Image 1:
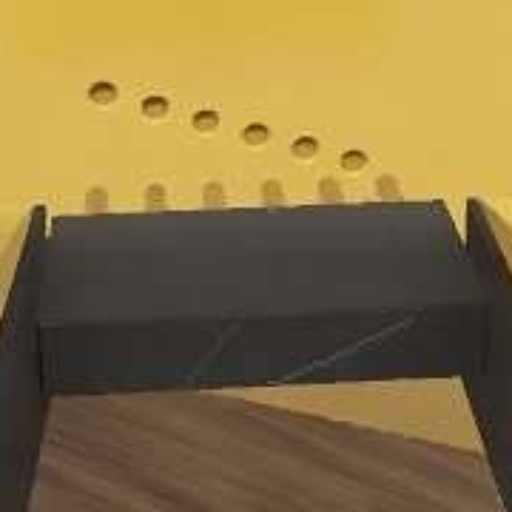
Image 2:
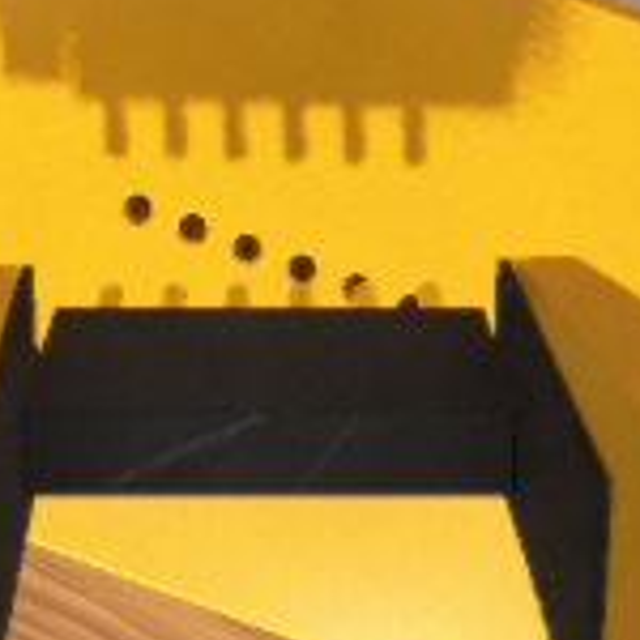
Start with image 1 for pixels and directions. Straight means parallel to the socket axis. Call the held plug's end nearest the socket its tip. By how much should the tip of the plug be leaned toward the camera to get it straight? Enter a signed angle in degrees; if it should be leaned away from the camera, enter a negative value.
7°
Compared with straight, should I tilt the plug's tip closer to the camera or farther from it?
Closer to the camera.
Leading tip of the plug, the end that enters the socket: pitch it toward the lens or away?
Toward the lens
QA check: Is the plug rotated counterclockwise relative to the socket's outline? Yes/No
Yes
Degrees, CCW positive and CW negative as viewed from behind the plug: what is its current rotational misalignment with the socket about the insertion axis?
20°
